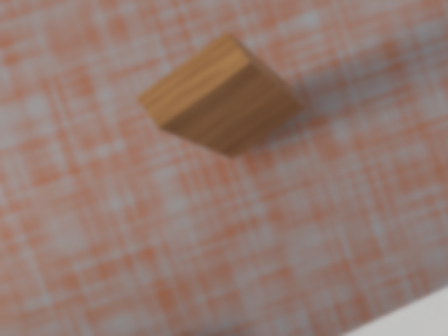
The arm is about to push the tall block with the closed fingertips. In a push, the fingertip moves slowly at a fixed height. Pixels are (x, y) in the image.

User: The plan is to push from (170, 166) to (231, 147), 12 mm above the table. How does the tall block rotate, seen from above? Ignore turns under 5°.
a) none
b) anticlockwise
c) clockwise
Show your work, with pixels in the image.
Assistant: In the image, it goes mostly right.
The center of mass is at (231, 103). Projected to the push's height, it's at (250, 115).
The push's line passes below the center of mass.
Pushing right, below the center of mass, turns it counterclockwise.
Answer: b
